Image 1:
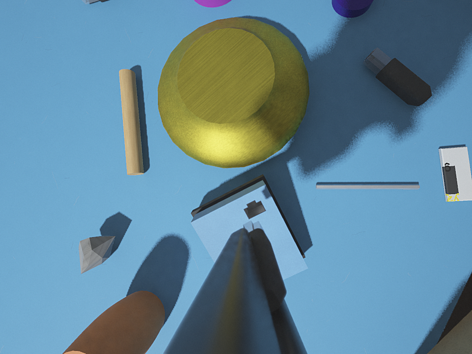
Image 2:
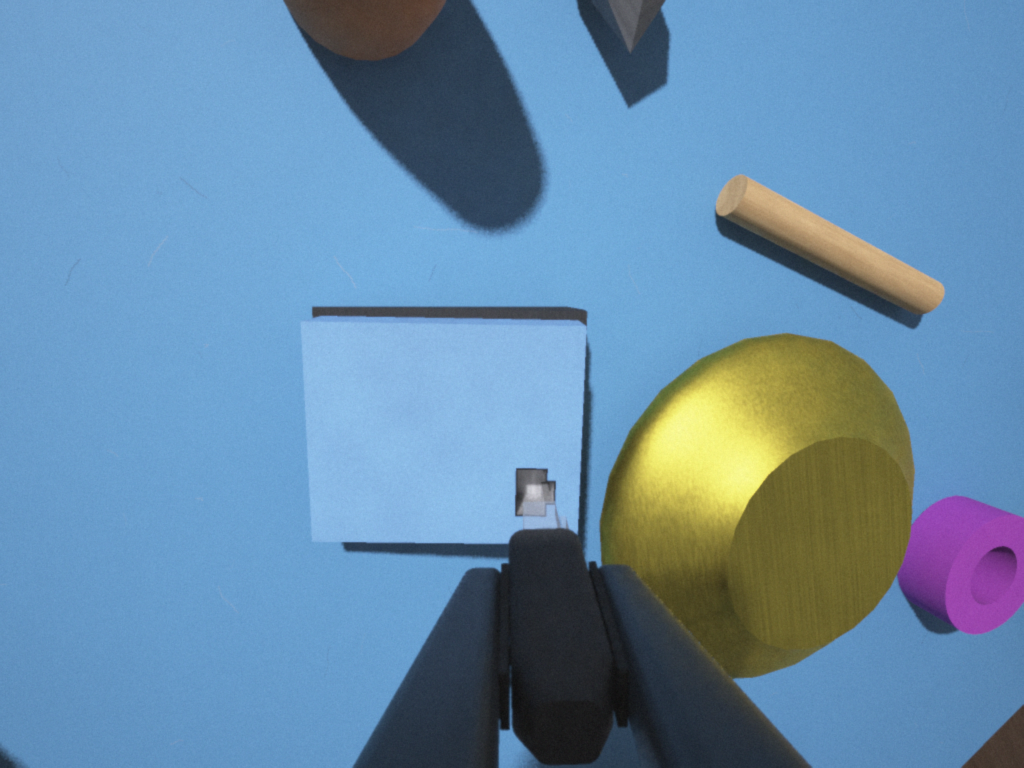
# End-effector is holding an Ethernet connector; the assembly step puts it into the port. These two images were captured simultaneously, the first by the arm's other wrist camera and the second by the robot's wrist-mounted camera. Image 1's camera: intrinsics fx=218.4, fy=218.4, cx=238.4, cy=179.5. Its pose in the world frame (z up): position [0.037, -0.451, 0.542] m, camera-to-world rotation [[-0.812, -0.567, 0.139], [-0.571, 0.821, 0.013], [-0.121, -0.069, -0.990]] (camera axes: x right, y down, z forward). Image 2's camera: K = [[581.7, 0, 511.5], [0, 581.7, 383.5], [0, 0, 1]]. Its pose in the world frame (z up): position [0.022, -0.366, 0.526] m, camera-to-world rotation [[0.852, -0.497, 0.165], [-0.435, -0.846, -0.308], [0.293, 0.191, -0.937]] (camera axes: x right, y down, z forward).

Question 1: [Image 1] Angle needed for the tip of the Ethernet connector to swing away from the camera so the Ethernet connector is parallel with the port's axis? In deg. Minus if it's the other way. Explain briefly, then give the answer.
Tip at [252, 230]
30 mm back along its center line: [256, 260]
If it were straight, that would be at [256, 260]
The difference has a component of 0.0 px away from the camera
At about 2.22 px/mm, that's 0.0 / 2.22 = 0.0 mm
Its back end leans asin(0.0 / 30) = 0° that way
Final answer: 0
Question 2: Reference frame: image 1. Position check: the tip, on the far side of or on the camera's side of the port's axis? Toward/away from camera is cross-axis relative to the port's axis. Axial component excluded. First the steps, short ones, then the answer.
Image 1: tip at [252, 230], port at [254, 210]
Image 2: tip at [539, 527], port at [531, 492]
Let g be the gap along the axis, d the offset away from image 1's camera, and s the offset to the right in image 1
s ≈ -4.1 mm
In image 1 it looks 10.4 mm out along the axis: 0.32 g + 0.95 d + 0.04 s = 10.4
In image 2 it looks 7.2 mm out along the axis: 0.37 g - 0.38 d + 0.85 s = 7.2
Solving: g = 29.9 mm, d = 1.0 mm
Final answer: far side
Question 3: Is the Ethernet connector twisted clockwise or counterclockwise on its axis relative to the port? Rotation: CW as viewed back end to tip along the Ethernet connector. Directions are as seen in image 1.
counterclockwise
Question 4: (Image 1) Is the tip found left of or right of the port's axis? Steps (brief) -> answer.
Tip at [252, 230], port at [254, 210]
Gap along the axis ≈ 29.8 mm
Pushed straight in, it lands at [249, 212]
Its miss has a component of 6.1 px left
Scale that way ≈ 1.47 px/mm
Offset = 6.1 / 1.47 = 4.1 mm
Final answer: left
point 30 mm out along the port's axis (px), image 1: [259, 227]
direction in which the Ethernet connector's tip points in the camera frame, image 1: [-0.01, -0.18, 0.98]
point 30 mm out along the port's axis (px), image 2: [538, 547]
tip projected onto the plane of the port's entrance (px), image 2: [532, 476]
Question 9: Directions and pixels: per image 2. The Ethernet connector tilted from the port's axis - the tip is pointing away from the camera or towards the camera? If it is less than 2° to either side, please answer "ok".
ok
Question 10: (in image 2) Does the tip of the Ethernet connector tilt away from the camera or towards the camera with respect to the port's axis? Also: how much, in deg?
0°
